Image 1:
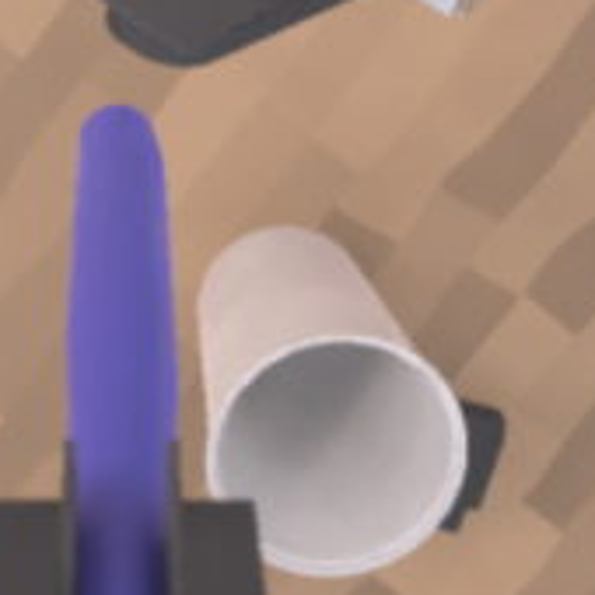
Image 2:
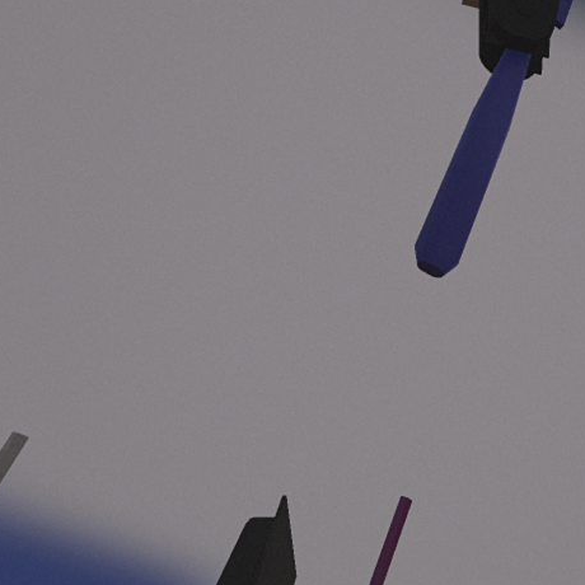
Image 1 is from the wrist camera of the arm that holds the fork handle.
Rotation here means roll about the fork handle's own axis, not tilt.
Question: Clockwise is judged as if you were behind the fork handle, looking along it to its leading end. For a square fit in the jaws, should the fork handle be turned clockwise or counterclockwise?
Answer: Clockwise
